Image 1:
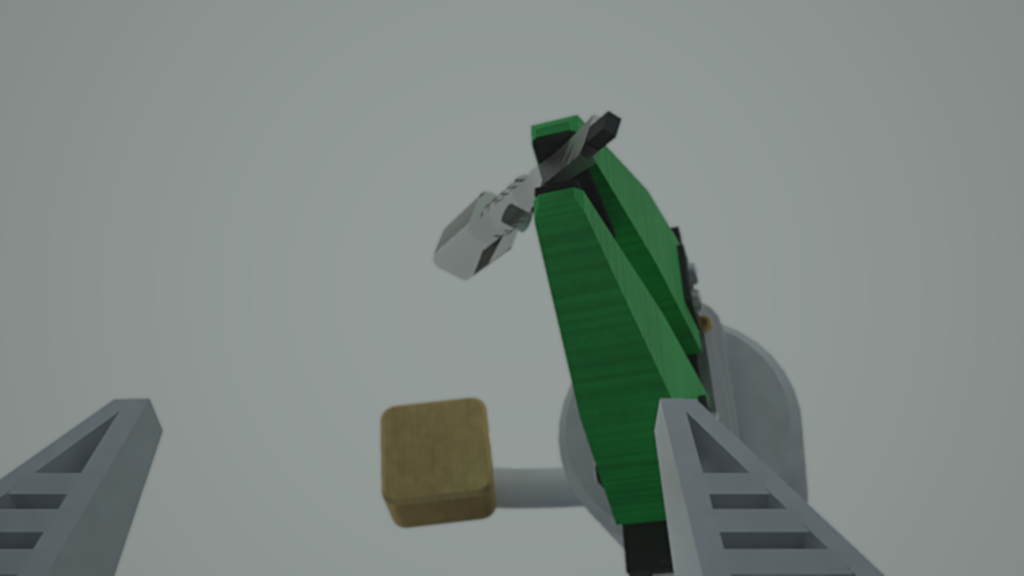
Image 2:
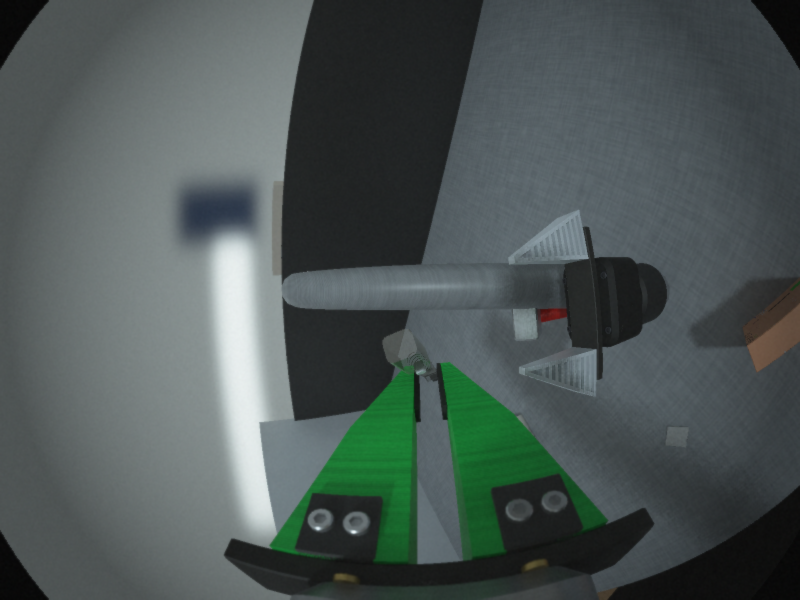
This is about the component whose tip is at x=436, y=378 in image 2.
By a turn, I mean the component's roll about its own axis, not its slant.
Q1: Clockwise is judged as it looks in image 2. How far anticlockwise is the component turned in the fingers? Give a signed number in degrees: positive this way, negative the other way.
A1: 14

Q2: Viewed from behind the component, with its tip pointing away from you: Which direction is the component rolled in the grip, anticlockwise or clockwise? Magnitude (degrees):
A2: 14 degrees anticlockwise

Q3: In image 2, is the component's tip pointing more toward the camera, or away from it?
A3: Away
